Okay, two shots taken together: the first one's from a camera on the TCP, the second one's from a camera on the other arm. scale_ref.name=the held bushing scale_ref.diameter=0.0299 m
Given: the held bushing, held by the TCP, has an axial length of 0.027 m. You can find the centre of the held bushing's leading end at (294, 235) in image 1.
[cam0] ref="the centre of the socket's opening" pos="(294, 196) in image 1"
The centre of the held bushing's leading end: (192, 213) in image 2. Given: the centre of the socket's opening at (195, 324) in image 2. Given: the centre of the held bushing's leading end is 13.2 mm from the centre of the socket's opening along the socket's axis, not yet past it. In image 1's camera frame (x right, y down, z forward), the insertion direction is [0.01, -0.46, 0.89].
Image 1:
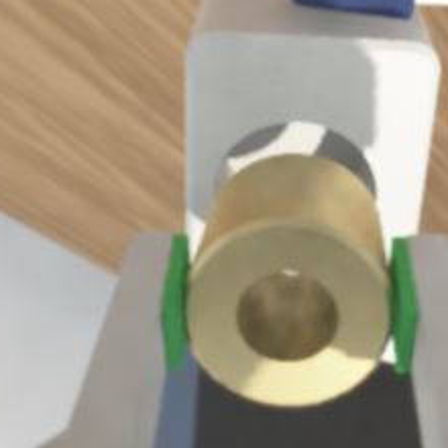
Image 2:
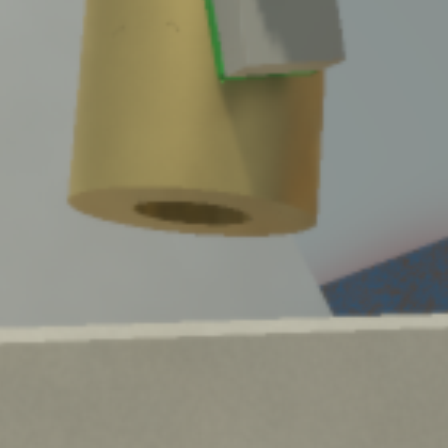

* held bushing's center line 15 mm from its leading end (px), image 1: (290, 278)
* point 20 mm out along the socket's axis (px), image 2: (187, 157)
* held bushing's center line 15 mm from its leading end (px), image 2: (201, 92)
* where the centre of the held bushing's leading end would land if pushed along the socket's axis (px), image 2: (197, 324)
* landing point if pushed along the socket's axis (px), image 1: (295, 195)

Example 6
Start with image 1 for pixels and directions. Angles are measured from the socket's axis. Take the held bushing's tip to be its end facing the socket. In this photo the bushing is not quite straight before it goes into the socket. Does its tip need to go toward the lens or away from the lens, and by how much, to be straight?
Toward the lens, 8°

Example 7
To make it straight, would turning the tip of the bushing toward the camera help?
Yes

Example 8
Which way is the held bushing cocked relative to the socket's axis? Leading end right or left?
right

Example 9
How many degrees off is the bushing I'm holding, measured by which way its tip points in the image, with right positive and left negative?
2°

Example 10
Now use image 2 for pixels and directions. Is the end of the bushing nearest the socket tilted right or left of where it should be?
left
